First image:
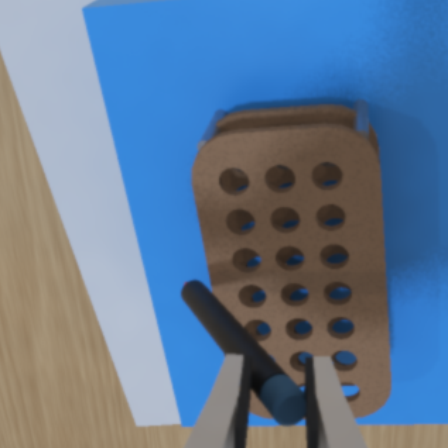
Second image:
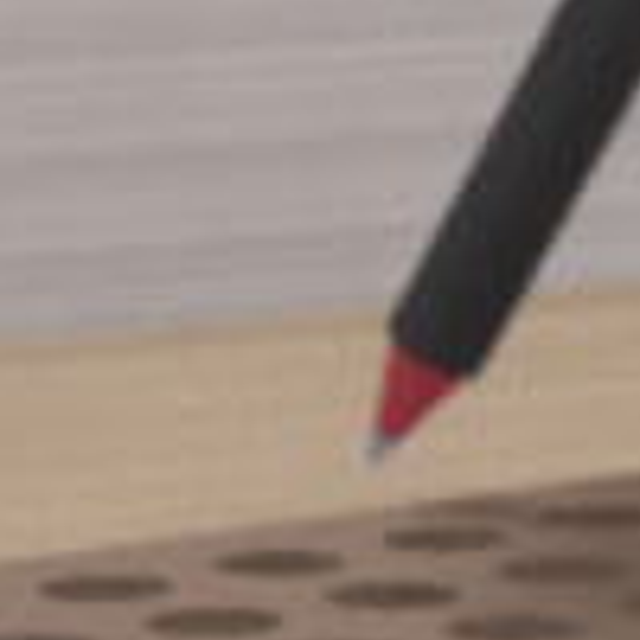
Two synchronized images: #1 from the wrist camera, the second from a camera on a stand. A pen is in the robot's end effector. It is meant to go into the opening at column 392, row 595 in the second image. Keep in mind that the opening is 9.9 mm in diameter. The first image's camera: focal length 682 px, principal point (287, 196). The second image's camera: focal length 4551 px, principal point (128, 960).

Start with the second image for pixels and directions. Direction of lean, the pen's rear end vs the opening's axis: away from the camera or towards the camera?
Towards
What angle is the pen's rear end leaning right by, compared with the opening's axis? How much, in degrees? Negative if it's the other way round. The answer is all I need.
26.5
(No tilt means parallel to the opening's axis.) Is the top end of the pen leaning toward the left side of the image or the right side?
Right side
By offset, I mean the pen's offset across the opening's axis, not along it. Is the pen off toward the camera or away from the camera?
away from the camera
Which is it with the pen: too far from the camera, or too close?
Too far from the camera, 43.8 mm.
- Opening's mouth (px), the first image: (298, 329)
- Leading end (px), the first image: (185, 282)
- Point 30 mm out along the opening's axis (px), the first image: (291, 388)
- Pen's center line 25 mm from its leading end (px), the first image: (204, 305)
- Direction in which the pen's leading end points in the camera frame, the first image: [-0.38, -0.17, 0.91]
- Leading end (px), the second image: (372, 461)
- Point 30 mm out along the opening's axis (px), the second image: (388, 172)
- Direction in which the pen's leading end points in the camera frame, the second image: [-0.41, 0.74, 0.53]
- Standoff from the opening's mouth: 2.1 mm
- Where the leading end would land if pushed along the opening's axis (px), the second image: (372, 486)
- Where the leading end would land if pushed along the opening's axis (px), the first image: (187, 279)
